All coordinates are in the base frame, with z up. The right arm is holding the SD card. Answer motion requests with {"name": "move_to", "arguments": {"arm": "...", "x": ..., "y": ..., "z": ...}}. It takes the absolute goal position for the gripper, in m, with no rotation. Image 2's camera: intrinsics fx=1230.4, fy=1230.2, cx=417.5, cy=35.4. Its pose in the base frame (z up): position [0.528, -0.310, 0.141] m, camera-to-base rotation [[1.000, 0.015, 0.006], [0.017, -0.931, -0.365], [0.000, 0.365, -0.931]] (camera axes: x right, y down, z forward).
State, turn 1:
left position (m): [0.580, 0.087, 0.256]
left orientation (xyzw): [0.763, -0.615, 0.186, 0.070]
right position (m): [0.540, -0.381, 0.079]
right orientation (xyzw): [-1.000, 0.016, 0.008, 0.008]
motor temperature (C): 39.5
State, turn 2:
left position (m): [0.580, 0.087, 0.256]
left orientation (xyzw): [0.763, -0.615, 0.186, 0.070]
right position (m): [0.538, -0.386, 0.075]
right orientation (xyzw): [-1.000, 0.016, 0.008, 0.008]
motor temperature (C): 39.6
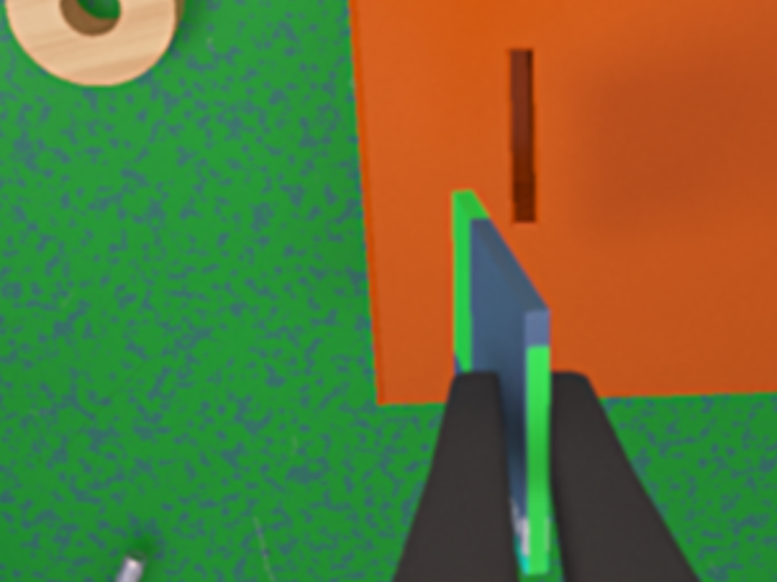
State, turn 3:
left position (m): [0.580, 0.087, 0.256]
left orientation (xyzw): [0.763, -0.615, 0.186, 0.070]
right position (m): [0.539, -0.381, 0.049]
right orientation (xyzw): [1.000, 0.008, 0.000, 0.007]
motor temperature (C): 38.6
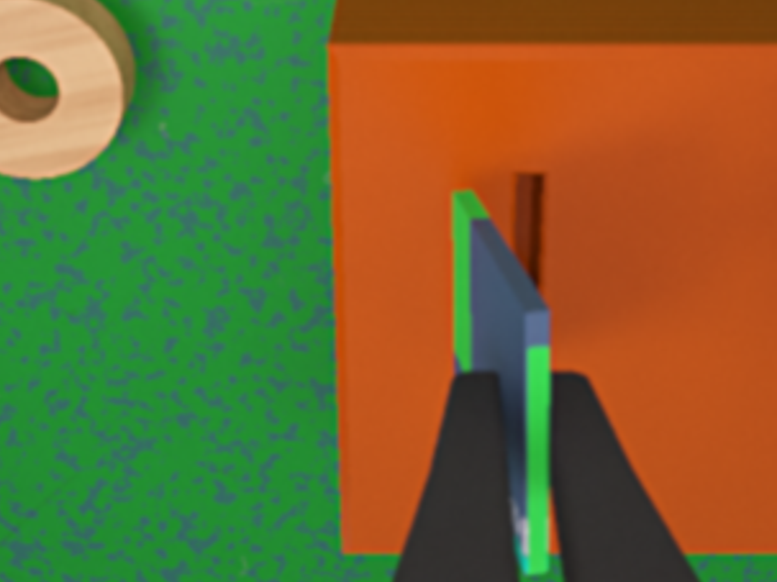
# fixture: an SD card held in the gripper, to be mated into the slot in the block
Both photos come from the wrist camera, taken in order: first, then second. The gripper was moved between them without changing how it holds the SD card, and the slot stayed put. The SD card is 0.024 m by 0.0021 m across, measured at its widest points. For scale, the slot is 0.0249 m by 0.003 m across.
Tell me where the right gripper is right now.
[0.539, -0.381, 0.049]
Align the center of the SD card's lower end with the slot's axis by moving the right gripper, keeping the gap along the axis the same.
{"name": "move_to", "arguments": {"arm": "right", "x": 0.546, "y": -0.381, "z": 0.049}}
